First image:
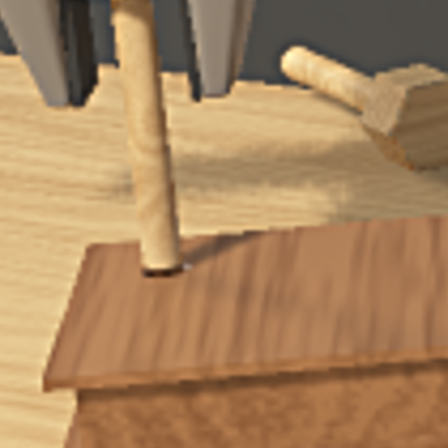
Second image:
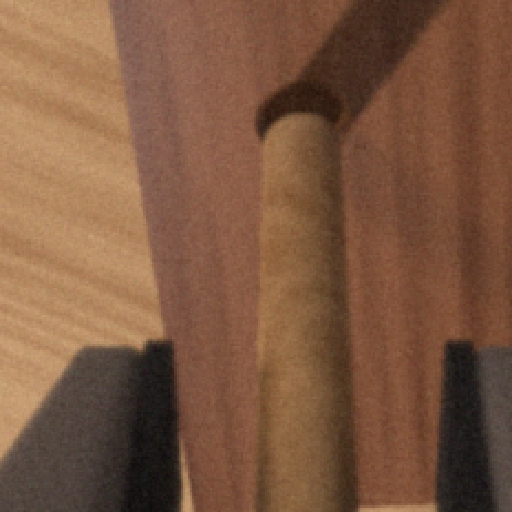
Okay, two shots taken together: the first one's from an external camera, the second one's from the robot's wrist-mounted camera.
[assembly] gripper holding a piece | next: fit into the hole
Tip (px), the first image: [163, 262]
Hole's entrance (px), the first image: [166, 269]
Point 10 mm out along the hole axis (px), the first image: [156, 198]
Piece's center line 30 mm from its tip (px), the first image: [137, 44]
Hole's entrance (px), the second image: [303, 121]
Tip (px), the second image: [302, 144]
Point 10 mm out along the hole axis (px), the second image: [303, 222]
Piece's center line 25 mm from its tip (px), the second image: [305, 448]
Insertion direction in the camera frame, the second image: [0.00, -0.49, 0.87]
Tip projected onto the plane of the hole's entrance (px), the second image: [302, 132]
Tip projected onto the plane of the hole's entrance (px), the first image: [164, 271]
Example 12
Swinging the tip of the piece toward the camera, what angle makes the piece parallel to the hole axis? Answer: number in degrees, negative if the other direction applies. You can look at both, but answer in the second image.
0
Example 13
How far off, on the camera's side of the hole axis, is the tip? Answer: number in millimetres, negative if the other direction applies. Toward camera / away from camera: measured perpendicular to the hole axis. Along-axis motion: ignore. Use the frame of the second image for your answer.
-0.9
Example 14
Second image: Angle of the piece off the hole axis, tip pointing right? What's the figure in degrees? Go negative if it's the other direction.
0
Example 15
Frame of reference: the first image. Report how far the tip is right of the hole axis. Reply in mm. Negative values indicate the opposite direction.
-0.2
